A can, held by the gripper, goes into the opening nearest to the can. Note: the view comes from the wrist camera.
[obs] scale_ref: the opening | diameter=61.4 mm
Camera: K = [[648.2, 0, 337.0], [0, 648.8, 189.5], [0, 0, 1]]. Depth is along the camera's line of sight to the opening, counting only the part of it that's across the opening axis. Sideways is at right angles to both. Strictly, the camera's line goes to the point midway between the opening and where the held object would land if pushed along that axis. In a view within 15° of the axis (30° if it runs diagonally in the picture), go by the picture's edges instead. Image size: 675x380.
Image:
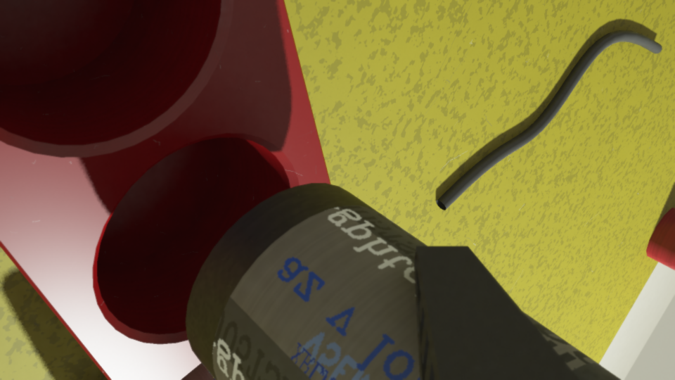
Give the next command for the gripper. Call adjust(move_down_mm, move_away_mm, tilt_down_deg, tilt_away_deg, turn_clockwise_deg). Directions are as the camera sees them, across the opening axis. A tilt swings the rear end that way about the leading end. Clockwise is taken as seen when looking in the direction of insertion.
adjust(5.6, -3.2, -2, 0, 0)
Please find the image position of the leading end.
x=280, y=277
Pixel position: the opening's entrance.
x=208, y=243
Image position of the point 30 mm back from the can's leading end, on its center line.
x=357, y=347
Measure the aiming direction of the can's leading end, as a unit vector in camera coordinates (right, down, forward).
[-0.64, -0.45, 0.62]
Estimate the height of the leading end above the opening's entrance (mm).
24.3 mm
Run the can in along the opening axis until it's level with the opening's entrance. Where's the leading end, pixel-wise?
x=228, y=233
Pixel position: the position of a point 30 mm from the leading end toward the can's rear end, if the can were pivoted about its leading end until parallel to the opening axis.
x=359, y=344
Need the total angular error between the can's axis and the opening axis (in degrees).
2 deg
